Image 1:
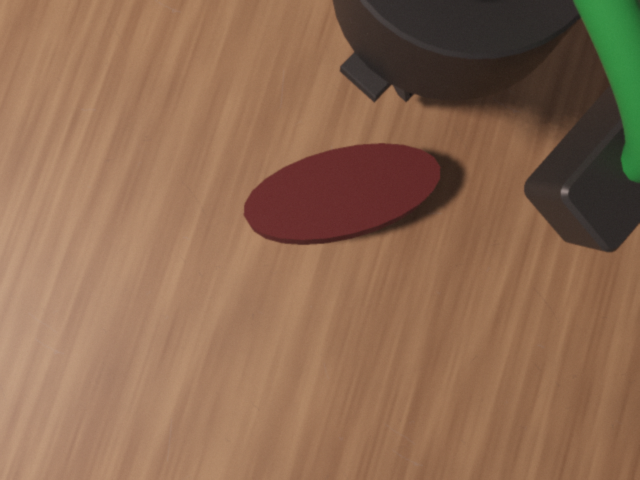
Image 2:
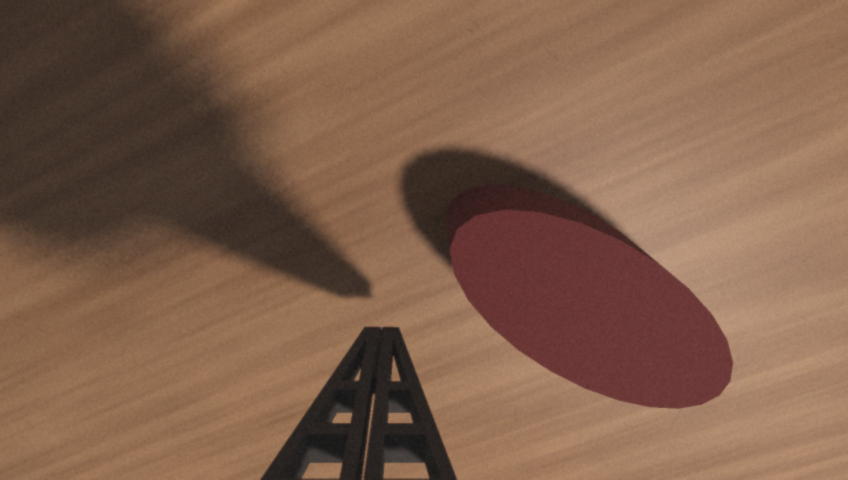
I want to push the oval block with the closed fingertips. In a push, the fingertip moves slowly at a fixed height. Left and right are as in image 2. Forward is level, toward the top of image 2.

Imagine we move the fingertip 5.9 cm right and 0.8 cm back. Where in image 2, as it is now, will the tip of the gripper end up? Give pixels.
(571, 354)

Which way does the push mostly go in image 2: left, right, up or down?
right

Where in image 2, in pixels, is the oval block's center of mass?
(585, 298)

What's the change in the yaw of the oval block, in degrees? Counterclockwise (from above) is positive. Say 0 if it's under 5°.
12

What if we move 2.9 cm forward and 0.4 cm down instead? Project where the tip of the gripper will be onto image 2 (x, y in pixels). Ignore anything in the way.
(379, 242)
